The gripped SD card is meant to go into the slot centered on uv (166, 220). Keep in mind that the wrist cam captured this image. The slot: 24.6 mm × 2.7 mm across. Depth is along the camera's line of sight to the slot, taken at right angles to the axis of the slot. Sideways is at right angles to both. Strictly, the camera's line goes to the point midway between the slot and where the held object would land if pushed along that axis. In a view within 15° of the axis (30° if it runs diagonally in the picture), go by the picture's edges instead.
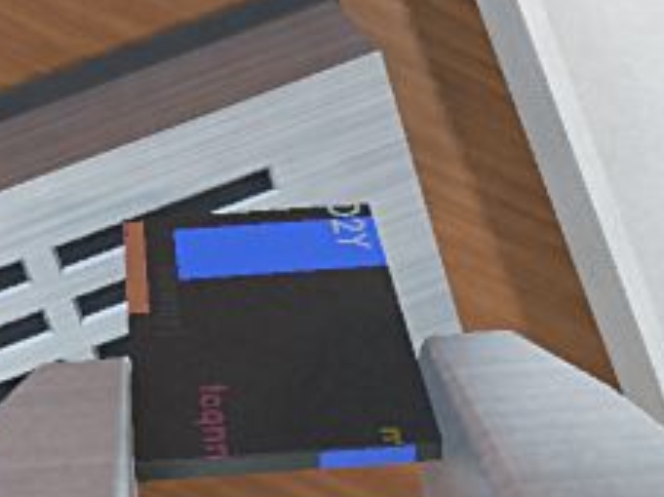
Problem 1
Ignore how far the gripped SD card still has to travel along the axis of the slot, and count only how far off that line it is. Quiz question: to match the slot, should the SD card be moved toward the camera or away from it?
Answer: Away from it

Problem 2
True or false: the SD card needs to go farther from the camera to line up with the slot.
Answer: True

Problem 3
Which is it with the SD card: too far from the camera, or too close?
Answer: Too close to the camera, 5 mm.

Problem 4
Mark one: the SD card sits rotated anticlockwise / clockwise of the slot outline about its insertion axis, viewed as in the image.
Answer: clockwise

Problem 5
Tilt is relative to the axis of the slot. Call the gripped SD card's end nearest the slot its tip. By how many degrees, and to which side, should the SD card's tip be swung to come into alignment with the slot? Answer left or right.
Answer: 9 degrees, left

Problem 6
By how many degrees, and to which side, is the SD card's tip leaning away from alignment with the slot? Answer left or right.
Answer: 9 degrees, right

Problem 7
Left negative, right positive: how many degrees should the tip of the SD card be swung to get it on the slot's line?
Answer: -9°

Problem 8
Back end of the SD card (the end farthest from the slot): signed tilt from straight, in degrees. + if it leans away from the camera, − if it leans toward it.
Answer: 6°

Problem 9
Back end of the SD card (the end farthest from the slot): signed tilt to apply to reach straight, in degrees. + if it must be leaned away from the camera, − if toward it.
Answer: -6°

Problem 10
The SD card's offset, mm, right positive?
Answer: 8 mm

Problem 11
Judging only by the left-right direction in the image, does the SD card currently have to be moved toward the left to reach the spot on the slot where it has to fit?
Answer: Yes

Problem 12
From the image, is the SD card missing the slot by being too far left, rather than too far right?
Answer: No
